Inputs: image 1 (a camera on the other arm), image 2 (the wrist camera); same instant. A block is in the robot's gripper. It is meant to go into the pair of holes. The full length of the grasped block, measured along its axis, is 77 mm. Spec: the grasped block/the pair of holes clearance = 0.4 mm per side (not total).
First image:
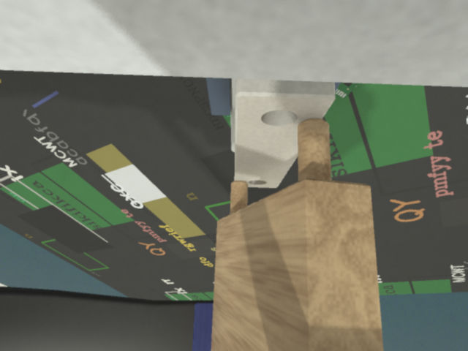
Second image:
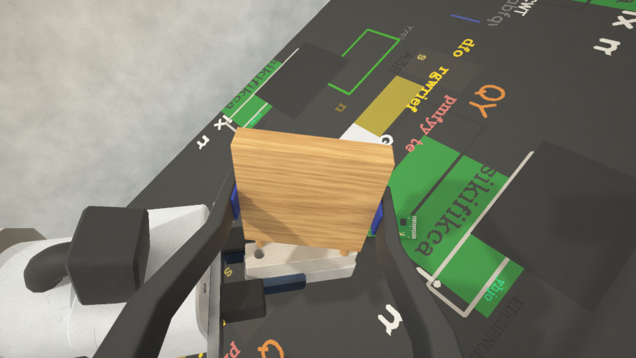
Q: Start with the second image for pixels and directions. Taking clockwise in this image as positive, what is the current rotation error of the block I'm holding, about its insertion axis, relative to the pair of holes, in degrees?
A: +15°

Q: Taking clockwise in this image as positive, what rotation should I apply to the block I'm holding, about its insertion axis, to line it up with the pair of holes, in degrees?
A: -15°

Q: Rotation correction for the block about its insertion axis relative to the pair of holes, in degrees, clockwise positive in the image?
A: -15
